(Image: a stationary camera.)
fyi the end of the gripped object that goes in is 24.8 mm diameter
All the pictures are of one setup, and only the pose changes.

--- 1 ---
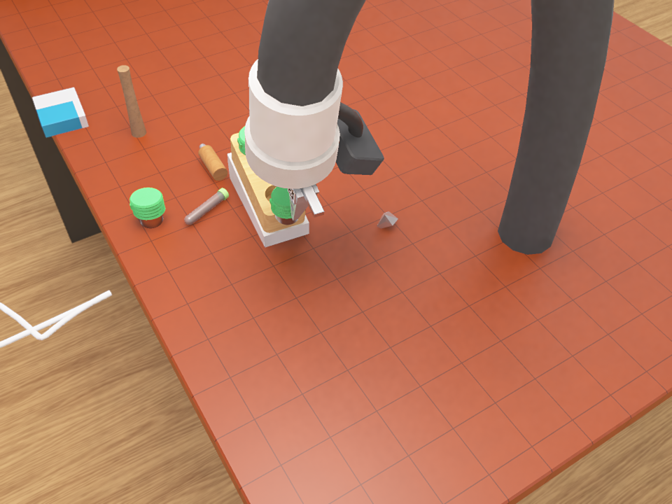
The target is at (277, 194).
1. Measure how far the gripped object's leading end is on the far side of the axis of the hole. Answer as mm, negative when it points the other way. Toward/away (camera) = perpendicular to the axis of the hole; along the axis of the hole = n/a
-26
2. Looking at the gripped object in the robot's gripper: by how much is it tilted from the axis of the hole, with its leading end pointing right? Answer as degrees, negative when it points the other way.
0
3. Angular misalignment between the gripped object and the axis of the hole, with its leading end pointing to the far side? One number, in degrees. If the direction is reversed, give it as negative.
0

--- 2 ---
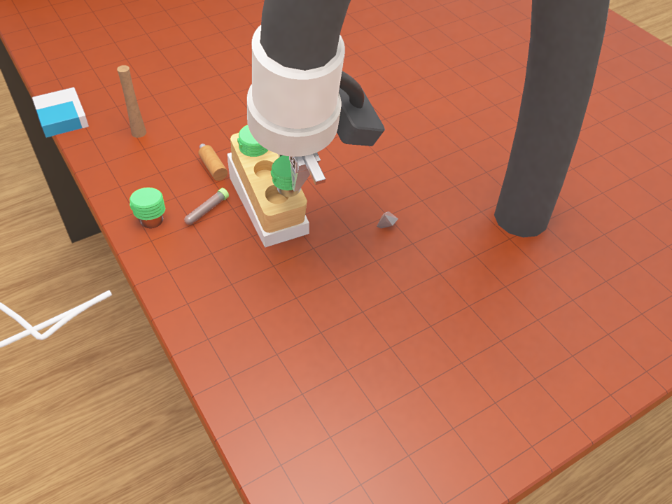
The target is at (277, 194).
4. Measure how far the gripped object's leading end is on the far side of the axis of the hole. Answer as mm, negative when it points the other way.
1
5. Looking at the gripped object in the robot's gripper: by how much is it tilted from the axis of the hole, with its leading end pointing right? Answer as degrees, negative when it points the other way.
3
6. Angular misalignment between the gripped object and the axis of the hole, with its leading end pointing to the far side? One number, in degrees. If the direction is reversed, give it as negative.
1
